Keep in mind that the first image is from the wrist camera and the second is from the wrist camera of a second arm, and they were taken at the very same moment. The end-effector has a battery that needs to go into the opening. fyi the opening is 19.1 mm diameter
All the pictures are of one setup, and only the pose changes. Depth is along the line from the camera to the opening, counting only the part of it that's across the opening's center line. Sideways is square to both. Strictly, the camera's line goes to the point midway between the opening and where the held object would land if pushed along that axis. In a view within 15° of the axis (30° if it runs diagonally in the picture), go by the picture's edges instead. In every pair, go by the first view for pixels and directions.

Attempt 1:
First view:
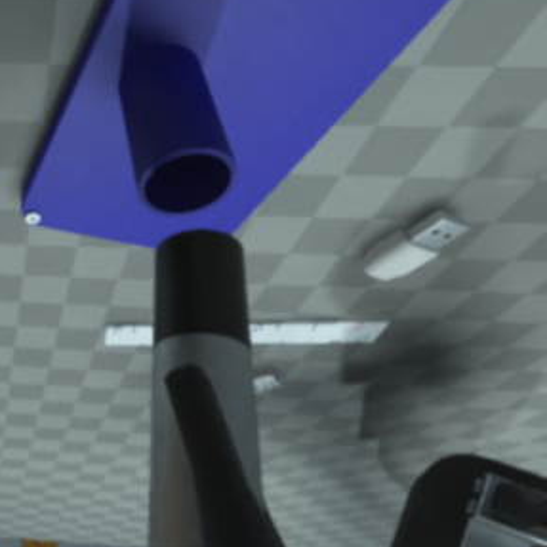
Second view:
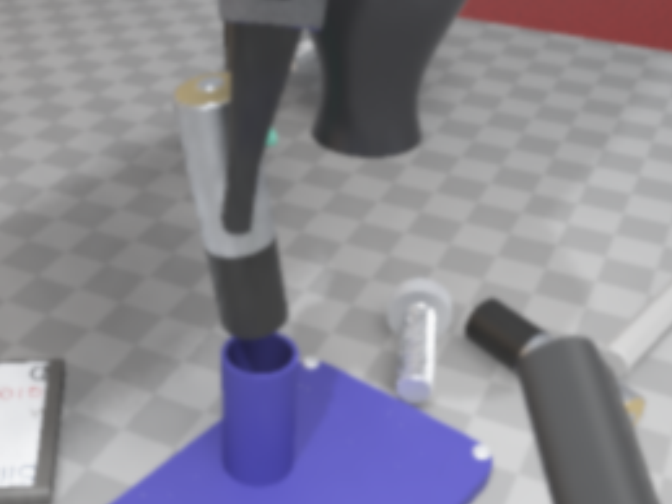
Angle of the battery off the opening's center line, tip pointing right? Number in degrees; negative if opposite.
9

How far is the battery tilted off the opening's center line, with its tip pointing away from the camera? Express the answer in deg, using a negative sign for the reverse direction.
-1

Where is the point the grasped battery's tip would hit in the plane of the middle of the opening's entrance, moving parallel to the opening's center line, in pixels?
(184, 202)

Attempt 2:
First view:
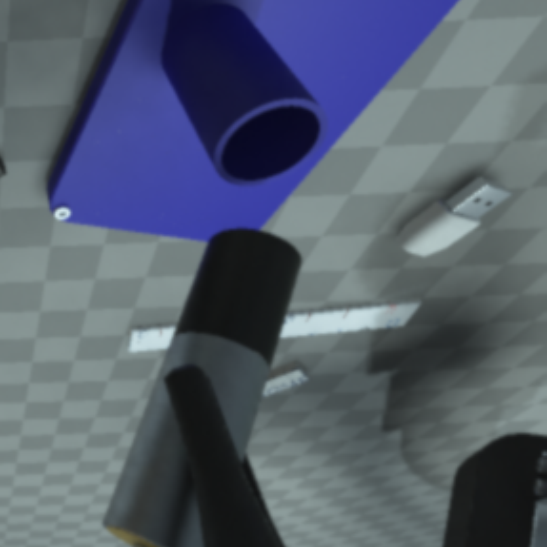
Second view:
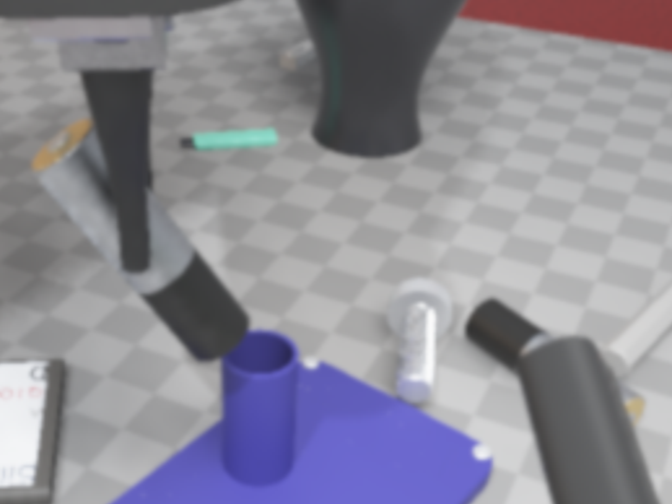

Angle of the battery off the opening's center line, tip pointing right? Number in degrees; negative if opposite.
32

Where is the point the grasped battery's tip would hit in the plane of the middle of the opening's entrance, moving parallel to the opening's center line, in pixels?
(227, 204)
